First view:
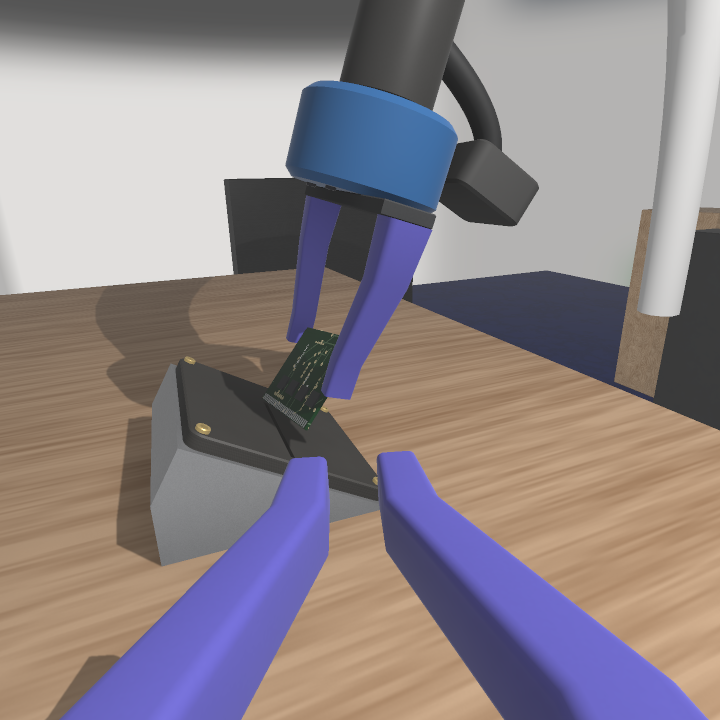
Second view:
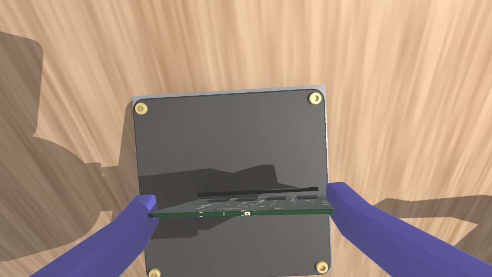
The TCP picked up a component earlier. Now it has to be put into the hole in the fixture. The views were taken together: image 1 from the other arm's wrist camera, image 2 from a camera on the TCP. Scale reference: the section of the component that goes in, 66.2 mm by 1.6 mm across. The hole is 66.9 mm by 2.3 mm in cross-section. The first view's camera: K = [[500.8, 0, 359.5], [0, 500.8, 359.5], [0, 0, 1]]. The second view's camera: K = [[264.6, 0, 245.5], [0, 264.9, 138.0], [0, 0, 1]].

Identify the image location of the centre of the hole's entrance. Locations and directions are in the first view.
(277, 427)
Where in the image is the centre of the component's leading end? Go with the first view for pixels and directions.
(281, 412)
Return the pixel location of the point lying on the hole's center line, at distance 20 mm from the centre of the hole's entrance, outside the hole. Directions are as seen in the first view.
(294, 393)
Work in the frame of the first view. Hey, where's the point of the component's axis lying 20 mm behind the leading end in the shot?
(302, 380)
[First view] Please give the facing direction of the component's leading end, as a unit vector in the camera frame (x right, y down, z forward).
[-0.52, 0.84, -0.13]
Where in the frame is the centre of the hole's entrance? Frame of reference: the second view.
(257, 191)
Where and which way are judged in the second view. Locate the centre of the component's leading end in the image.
(258, 198)
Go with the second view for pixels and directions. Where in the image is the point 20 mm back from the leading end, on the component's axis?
(250, 203)
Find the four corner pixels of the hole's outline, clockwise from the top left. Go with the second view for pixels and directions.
(198, 192), (317, 186), (317, 190), (198, 196)
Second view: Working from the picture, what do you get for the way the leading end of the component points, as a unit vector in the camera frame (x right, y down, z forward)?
[0.22, 0.12, 0.97]
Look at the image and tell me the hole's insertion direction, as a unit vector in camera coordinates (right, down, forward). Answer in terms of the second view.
[0.02, -0.06, 1.00]
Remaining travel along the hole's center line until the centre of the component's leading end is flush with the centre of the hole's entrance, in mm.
8 mm
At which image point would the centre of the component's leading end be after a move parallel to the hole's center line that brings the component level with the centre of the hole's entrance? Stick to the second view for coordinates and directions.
(257, 194)
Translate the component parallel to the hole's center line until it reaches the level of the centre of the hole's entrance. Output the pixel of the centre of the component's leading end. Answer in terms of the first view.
(275, 426)
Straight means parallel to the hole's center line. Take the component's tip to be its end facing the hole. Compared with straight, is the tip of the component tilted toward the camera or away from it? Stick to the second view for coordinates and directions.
The tip is tilted 11.5° away from the camera.
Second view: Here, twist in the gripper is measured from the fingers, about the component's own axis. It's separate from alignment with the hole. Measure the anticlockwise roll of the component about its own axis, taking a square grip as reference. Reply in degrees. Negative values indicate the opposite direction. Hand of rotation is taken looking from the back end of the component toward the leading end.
-0.5
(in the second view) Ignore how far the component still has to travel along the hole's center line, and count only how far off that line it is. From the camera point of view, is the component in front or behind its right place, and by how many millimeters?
Behind, 1 mm
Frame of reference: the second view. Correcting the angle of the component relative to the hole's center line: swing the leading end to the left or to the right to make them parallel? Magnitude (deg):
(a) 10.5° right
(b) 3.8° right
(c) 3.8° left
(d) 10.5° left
d
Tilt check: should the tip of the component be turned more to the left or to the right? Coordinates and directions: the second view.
left
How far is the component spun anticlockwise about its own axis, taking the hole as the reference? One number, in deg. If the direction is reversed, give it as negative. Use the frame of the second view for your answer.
+1.2
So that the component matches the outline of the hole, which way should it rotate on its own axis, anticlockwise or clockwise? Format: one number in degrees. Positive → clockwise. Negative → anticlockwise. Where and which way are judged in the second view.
+1.2
